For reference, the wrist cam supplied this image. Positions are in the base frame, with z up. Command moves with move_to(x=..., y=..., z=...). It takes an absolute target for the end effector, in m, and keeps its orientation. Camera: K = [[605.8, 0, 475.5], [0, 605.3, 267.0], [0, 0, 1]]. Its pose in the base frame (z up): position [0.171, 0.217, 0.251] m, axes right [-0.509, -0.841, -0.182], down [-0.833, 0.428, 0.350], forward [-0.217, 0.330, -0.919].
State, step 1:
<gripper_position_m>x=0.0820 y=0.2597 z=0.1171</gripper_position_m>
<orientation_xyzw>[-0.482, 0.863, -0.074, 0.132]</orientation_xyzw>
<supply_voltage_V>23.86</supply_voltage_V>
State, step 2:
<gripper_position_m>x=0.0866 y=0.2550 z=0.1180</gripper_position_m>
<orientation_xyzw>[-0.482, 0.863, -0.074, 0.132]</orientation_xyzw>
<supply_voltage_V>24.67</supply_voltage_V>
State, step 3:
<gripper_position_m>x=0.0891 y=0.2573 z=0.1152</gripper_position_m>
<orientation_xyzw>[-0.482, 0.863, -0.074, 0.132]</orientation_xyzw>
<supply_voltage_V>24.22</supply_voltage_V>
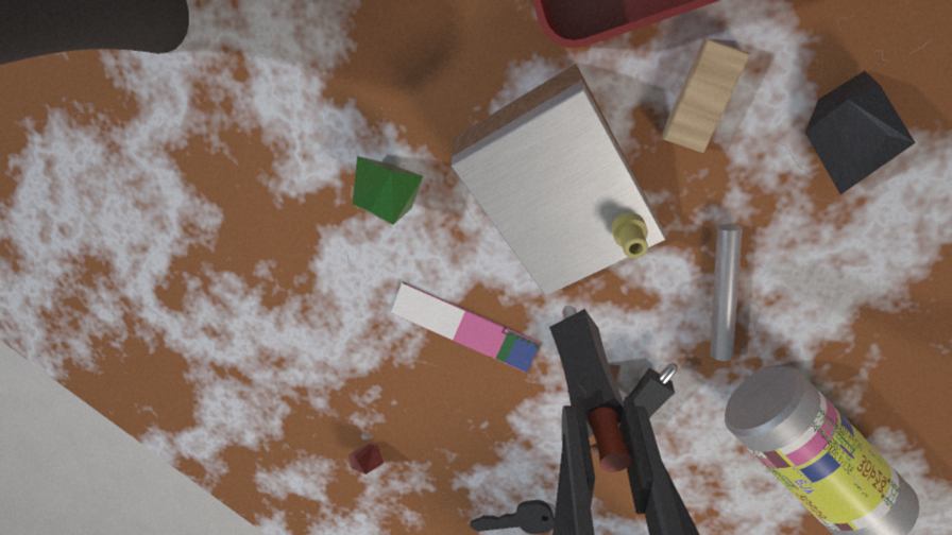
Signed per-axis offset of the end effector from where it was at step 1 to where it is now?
x=0.0071 y=-0.0024 z=-0.0019
